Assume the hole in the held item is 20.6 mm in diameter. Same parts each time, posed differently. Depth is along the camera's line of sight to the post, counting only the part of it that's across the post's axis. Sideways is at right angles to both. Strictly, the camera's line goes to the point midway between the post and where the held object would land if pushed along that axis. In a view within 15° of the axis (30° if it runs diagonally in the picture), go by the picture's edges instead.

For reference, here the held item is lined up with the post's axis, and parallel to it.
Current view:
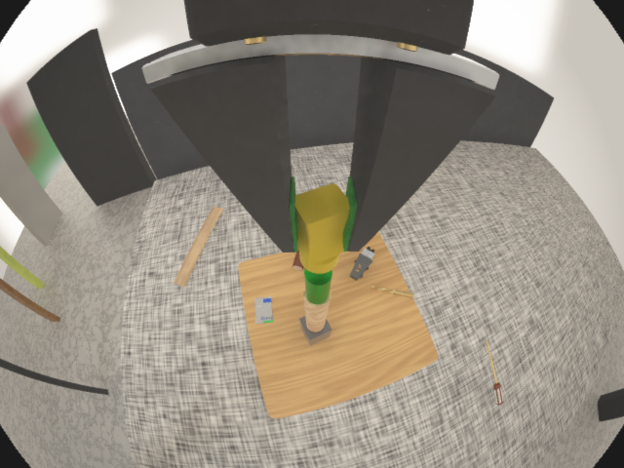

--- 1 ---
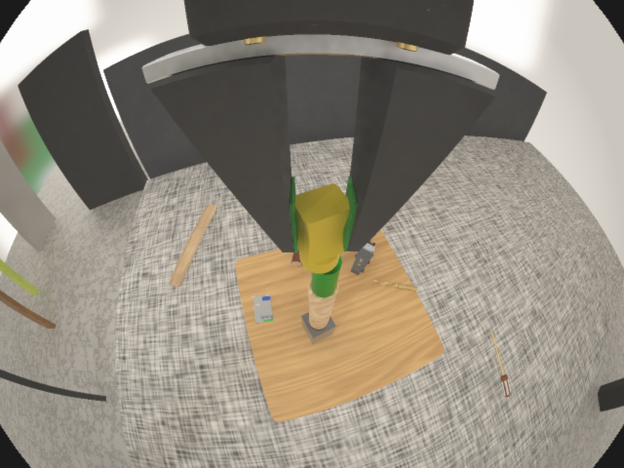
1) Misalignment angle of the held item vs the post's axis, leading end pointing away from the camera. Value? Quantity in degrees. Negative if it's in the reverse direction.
0
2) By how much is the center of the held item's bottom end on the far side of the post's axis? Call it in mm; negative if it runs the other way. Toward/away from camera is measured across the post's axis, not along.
-1
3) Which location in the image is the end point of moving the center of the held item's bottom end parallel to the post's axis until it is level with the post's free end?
(318, 261)

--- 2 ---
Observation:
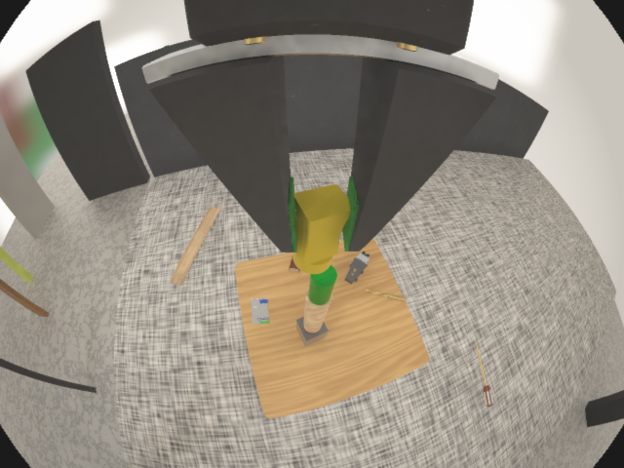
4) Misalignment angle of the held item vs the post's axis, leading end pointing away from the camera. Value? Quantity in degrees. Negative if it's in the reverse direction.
-1
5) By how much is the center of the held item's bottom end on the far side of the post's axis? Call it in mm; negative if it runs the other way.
-5
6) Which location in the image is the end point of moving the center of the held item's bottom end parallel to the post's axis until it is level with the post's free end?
(310, 278)

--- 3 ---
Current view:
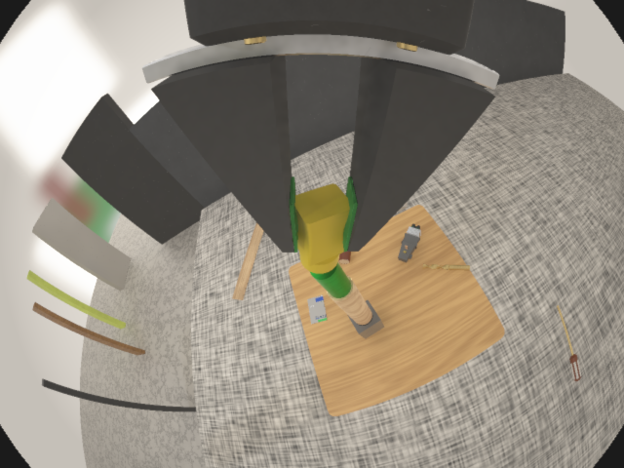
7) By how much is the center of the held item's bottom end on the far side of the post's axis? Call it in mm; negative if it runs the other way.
-1
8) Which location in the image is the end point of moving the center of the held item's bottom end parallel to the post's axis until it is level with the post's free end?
(326, 265)

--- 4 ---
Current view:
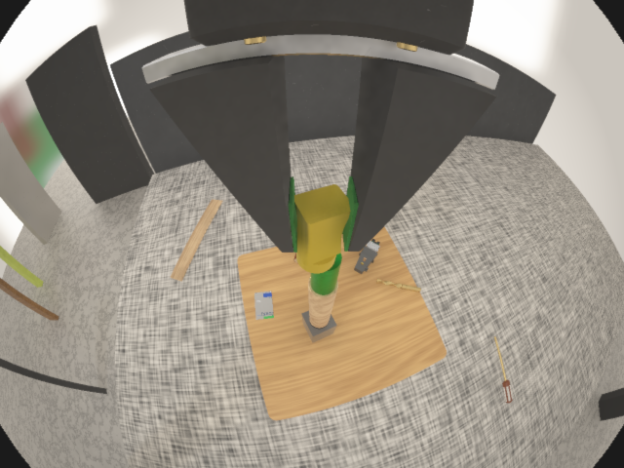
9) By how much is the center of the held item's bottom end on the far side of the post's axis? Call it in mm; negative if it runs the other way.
-1
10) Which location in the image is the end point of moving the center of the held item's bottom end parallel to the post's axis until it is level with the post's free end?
(315, 256)

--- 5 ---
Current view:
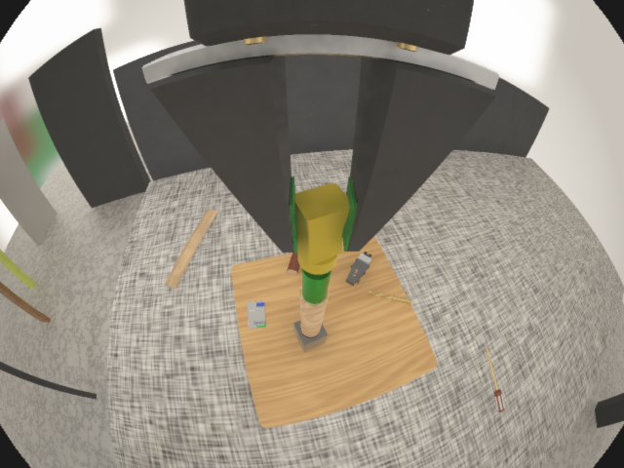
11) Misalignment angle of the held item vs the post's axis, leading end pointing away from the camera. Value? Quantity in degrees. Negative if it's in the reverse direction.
0
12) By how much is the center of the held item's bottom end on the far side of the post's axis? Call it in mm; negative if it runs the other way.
0
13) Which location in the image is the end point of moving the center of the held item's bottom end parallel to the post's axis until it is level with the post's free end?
(316, 266)

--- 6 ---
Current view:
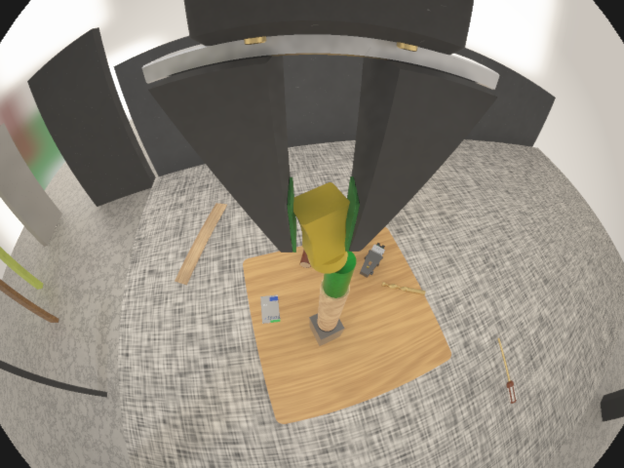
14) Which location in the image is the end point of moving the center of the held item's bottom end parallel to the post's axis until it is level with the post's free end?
(327, 259)
